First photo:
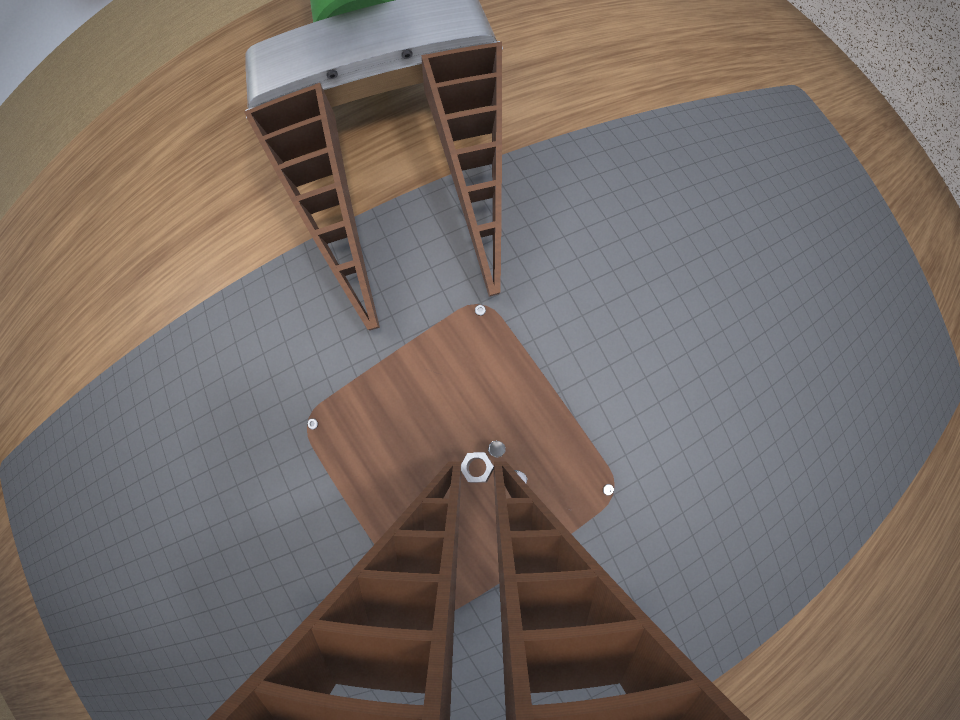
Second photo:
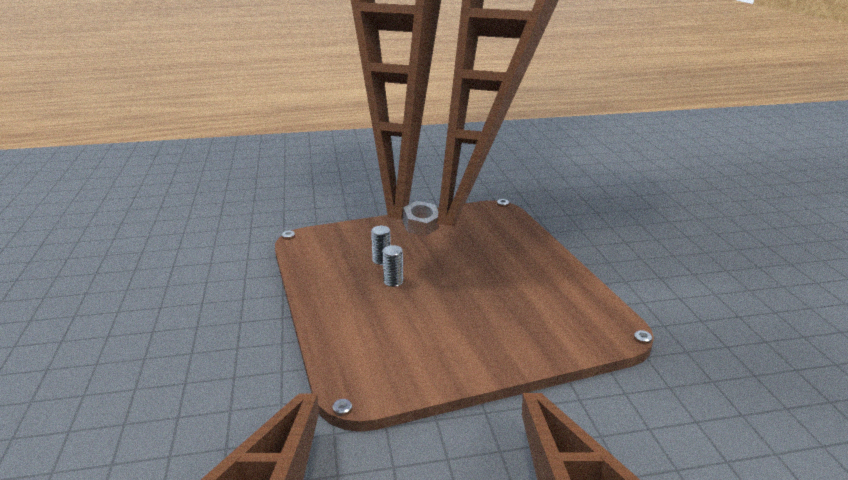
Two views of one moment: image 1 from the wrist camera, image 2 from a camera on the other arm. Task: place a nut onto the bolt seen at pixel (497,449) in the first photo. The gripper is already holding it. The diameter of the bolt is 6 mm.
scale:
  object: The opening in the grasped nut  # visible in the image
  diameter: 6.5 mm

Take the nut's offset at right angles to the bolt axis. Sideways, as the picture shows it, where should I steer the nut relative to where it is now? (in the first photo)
Further right
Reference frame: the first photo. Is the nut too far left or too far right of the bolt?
left
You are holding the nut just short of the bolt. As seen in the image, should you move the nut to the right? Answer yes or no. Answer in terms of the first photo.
Yes
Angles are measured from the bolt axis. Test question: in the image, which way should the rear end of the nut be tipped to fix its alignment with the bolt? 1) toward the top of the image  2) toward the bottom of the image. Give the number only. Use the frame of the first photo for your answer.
2
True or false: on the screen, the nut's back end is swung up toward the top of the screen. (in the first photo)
True
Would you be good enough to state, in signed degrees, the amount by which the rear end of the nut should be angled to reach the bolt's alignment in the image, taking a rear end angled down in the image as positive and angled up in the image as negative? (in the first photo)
+8°
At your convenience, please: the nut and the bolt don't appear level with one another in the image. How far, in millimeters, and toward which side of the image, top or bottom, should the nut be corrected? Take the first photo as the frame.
Toward the top, 6.5 mm
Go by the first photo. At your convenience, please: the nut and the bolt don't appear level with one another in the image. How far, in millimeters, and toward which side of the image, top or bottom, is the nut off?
Toward the bottom, 6.5 mm
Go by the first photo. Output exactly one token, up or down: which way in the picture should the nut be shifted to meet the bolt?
up
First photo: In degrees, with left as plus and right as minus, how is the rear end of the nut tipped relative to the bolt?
+8°
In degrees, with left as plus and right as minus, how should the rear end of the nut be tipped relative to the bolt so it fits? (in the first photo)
-8°
